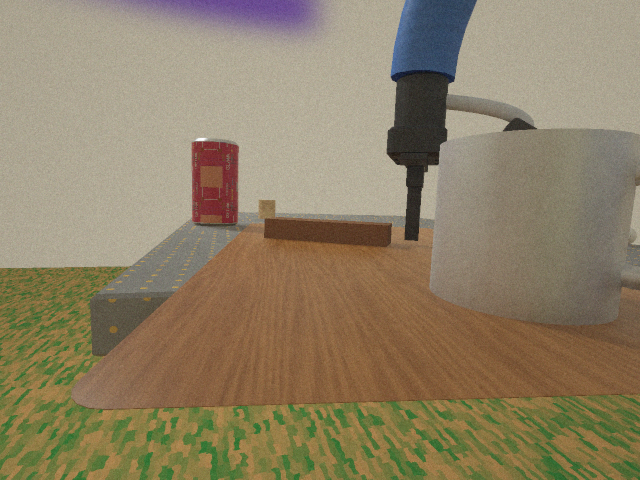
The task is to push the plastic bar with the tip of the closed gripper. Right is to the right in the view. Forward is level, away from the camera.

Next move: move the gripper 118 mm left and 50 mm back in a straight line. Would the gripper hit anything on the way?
Yes
